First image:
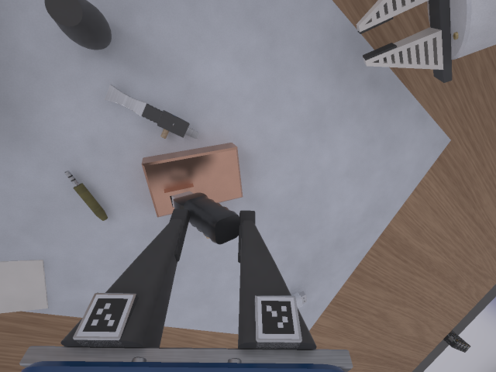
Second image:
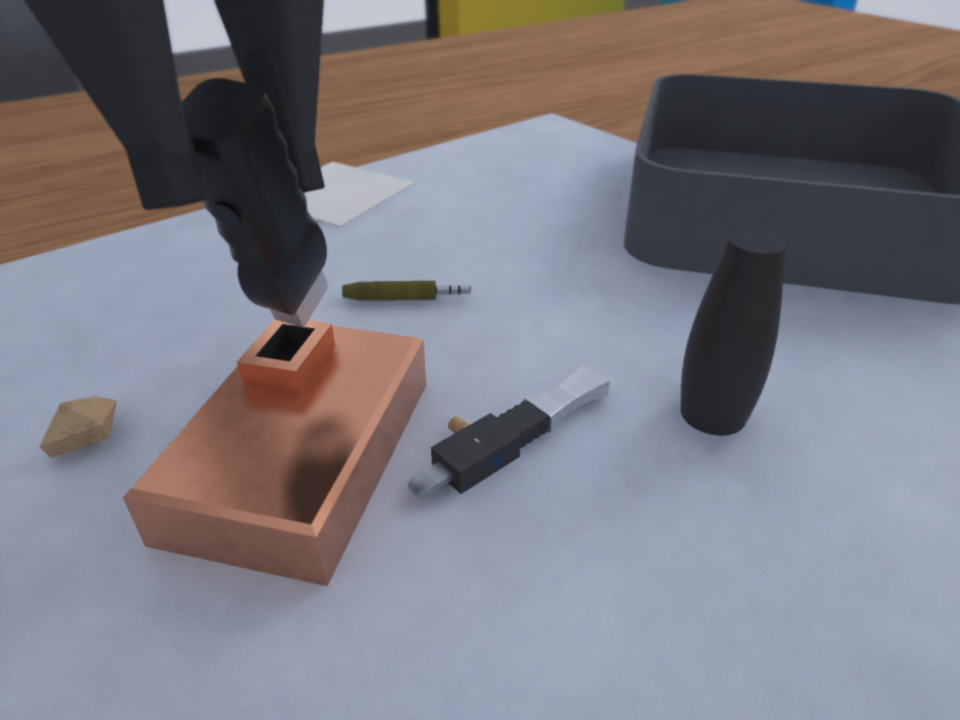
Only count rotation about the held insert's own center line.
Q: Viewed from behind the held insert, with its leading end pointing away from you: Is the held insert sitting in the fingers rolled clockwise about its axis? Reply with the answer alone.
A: no
